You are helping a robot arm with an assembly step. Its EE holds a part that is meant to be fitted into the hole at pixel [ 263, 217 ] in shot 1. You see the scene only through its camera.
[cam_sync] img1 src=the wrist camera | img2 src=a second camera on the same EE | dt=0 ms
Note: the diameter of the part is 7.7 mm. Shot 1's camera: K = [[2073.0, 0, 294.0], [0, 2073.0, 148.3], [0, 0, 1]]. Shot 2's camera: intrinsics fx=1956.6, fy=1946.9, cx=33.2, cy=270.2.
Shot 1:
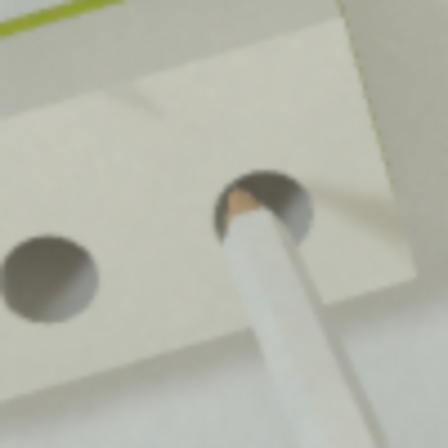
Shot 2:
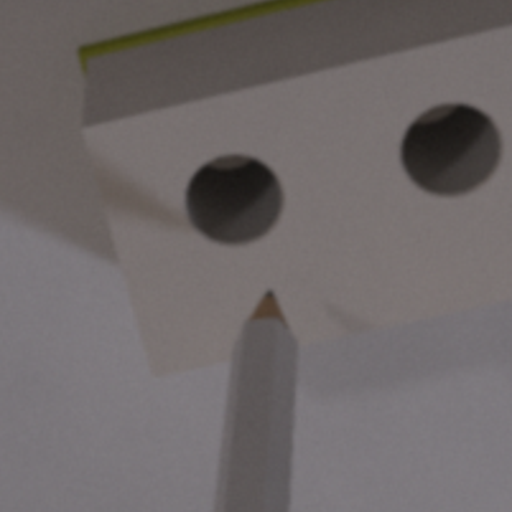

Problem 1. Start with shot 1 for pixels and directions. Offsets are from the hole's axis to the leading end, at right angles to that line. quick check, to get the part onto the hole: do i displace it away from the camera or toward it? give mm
away from the camera, 9.3 mm
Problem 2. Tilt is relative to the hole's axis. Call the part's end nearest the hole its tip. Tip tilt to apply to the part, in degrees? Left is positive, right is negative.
-6°
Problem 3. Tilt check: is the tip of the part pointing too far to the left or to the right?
left
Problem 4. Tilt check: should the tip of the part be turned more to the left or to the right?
right
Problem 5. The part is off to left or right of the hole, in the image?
Left
